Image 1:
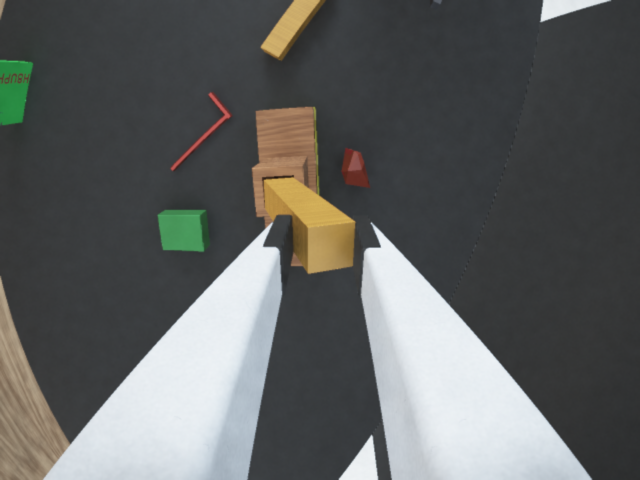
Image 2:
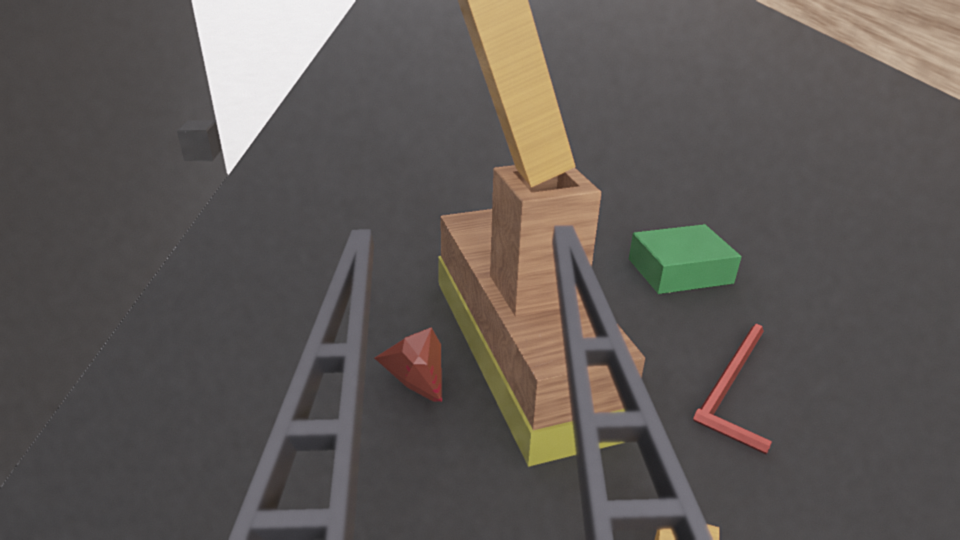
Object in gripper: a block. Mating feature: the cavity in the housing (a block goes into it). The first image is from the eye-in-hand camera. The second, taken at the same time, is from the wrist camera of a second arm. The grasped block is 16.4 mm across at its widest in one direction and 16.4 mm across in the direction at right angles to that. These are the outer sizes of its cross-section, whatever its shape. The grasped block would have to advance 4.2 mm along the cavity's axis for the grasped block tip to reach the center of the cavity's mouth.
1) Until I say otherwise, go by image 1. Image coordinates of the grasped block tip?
x=279, y=193
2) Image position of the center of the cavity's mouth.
x=278, y=191
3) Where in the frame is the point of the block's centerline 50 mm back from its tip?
x=306, y=222
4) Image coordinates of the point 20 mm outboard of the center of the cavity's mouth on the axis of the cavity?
x=273, y=200
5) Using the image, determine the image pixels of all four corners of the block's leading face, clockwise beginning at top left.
x=263, y=179, x=293, y=177, x=293, y=206, x=265, y=209
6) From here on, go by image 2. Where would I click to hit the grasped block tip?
x=544, y=168
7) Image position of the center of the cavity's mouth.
x=545, y=178
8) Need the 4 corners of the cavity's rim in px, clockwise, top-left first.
x=512, y=171, x=558, y=166, x=580, y=186, x=531, y=192
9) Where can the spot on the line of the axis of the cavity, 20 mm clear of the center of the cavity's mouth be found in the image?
x=550, y=123
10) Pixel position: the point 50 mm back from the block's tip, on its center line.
x=500, y=29
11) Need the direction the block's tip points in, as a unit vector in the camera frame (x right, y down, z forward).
[0.33, 0.76, 0.57]
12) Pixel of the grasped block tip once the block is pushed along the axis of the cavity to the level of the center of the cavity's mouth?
x=544, y=179
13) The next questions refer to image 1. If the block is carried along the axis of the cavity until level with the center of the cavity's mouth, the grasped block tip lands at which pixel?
x=280, y=191
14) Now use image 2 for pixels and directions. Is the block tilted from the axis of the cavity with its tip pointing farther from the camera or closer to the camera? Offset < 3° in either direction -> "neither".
Farther
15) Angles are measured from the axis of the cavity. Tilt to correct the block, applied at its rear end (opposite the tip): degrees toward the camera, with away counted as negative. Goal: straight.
-7°
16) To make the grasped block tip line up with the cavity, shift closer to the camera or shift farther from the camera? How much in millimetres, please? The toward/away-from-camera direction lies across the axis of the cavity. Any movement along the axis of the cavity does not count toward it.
Farther, 0.3 mm
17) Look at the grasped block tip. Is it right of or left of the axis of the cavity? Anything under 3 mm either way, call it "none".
none
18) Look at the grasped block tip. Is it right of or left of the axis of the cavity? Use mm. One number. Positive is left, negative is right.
+0.6
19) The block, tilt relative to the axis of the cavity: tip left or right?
Right
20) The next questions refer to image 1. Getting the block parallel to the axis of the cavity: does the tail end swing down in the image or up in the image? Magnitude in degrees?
Up, 1°
